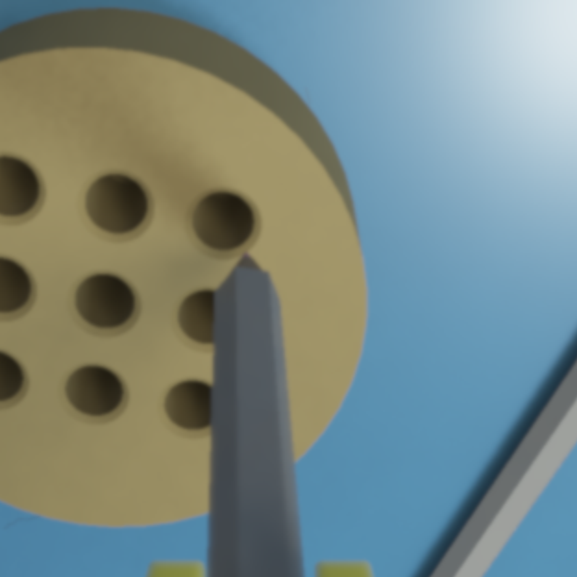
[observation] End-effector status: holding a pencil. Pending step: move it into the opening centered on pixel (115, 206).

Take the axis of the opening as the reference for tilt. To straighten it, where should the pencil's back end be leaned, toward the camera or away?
It should be leaned away from the camera.
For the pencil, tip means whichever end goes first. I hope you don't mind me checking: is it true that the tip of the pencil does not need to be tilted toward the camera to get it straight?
No
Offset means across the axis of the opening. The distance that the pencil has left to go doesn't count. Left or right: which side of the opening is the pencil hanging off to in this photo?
right
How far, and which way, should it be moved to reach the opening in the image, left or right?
21.7 mm left
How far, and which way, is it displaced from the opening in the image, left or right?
21.7 mm right
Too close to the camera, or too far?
Too far.
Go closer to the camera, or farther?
Closer.
